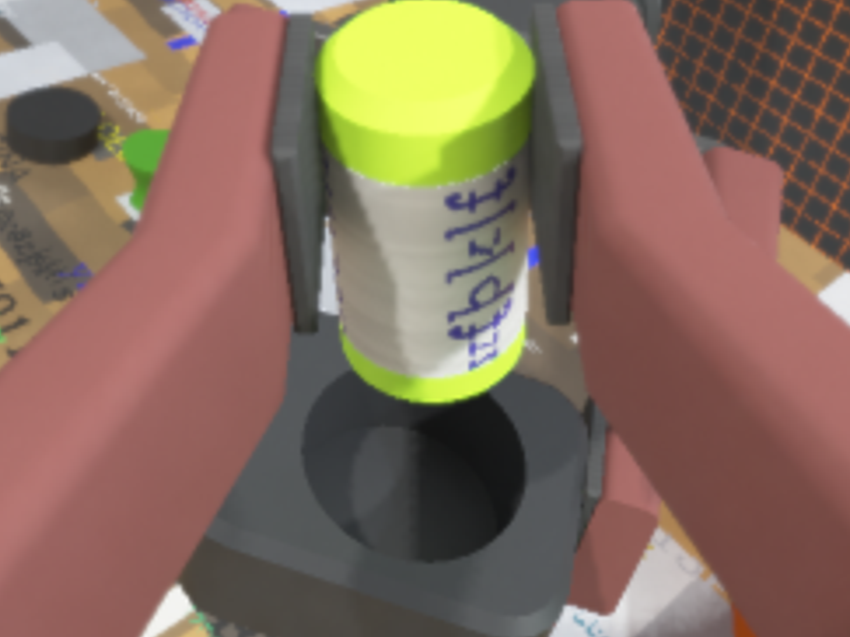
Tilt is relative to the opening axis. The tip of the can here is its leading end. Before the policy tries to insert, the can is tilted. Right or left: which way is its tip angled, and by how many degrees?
Right, 13 degrees

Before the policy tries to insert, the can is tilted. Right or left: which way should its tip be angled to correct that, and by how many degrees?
Left, 13 degrees

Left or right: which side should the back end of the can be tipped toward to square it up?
Right

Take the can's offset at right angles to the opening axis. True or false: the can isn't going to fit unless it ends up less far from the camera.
False

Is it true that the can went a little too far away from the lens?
No

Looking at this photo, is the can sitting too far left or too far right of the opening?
It's sitting too far left.

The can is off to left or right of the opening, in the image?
Left
